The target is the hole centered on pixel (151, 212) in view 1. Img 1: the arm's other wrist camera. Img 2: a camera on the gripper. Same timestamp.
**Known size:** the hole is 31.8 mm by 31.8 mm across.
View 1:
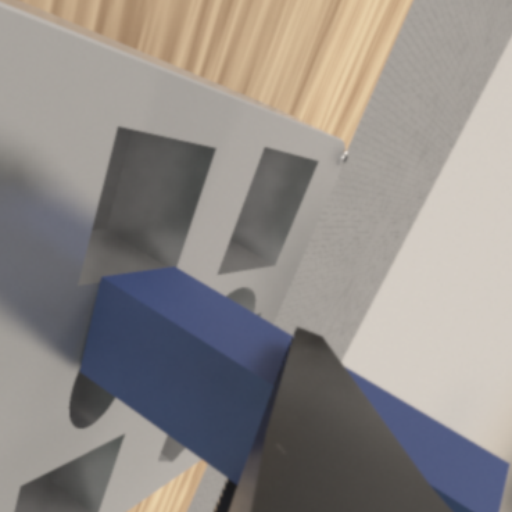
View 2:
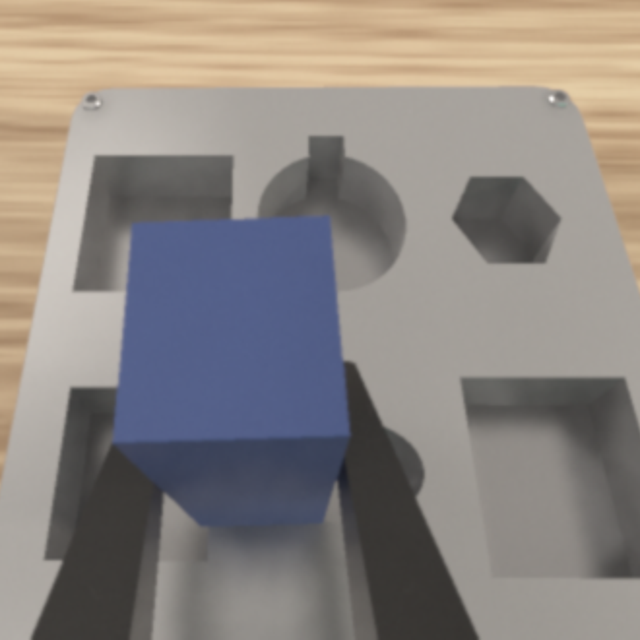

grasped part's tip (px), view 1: (129,316)
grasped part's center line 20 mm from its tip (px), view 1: (192,358)
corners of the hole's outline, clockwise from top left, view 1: (117,126), (216,148), (175,272), (77,285)
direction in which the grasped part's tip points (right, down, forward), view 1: [-0.82, -0.50, 0.30]
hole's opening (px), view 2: (134,468)
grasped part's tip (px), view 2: (260,456)
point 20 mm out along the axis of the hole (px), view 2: (118,448)
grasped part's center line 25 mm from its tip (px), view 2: (254,432)
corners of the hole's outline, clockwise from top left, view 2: (70,386), (213,386), (207,561), (43,560)
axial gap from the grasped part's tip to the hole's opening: 1 mm
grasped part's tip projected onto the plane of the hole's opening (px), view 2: (260,457)
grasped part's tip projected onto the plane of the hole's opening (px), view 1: (126,315)

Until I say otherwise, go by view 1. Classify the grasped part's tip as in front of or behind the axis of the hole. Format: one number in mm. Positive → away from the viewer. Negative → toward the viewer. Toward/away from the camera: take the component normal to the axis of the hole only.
13

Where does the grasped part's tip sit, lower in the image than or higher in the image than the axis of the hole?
lower

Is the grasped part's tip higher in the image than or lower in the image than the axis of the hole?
lower

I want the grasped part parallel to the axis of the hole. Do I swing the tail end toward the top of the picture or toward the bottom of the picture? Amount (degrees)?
0.8° down

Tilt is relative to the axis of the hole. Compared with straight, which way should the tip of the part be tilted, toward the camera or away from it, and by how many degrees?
Toward the camera, 1.7°

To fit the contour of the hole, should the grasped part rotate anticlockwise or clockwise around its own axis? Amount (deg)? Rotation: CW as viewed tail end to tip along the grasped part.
1.5° clockwise
